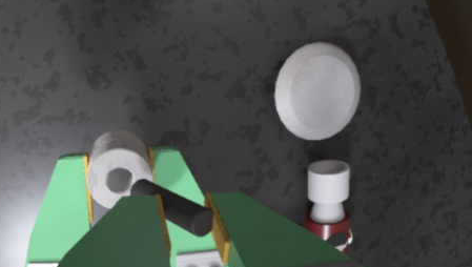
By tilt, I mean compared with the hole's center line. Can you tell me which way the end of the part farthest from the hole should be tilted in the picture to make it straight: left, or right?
Left
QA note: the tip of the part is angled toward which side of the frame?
Left
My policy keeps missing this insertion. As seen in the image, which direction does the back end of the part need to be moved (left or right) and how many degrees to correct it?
Left, 27 degrees
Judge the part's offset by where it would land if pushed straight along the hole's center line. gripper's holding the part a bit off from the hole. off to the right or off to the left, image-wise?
to the right
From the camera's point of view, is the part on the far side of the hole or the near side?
The far side
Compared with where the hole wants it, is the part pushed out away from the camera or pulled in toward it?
Pushed out
